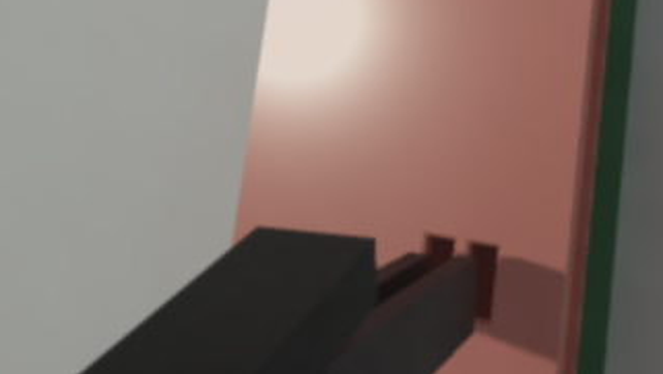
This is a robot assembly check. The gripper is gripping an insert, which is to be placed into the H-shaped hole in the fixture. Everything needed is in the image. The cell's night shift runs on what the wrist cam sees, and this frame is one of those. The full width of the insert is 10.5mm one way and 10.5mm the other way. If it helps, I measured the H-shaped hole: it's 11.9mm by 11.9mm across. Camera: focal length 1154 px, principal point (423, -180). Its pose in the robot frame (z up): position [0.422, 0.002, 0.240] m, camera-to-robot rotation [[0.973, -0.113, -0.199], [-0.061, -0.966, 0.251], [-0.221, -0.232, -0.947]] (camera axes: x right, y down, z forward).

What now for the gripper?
Turn the insert 5° clockwise, as seen from its back end. Then guide it straight in.
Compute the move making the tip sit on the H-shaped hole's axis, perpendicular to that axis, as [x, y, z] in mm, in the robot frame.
[0.0, 0.0, 0.0]
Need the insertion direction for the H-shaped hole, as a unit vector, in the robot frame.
[0.00, 0.00, -1.00]
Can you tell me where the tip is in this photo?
(441, 291)
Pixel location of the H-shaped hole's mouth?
(457, 280)
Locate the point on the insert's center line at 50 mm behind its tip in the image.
(347, 362)
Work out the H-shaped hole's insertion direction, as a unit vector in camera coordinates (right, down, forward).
[0.22, 0.23, 0.95]
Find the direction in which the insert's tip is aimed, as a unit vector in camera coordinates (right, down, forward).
[0.22, 0.23, 0.95]
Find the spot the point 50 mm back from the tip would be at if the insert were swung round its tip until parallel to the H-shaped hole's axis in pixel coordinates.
(347, 362)
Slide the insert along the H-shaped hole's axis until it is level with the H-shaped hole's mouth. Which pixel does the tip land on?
(457, 279)
